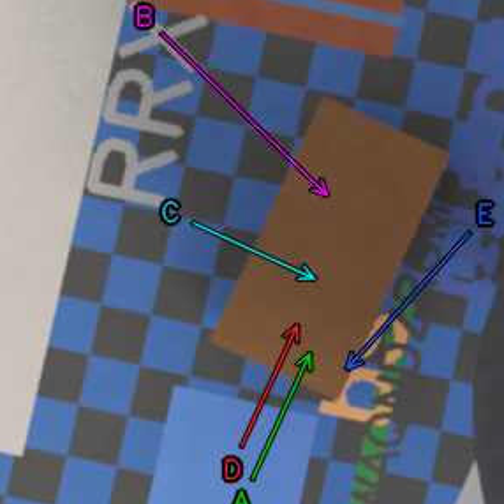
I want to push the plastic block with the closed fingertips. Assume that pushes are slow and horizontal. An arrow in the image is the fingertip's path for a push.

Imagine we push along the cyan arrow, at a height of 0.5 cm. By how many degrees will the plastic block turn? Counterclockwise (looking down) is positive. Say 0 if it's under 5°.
18
